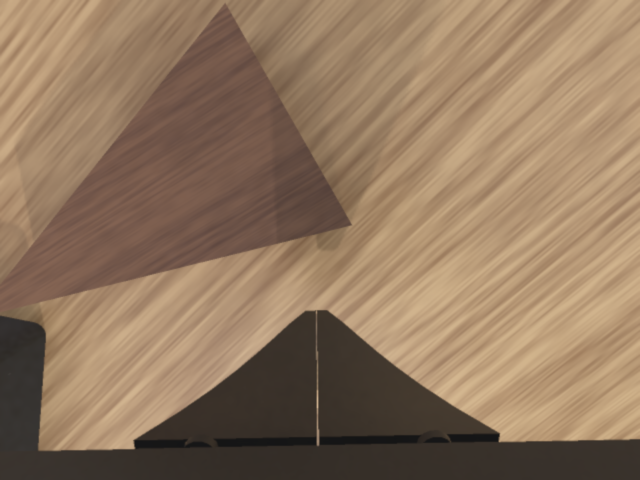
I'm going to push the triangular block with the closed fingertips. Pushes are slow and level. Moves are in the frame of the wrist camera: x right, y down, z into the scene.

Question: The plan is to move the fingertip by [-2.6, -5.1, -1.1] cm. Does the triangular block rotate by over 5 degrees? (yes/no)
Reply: yes

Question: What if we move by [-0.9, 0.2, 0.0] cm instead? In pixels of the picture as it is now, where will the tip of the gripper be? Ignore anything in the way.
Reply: [292, 322]
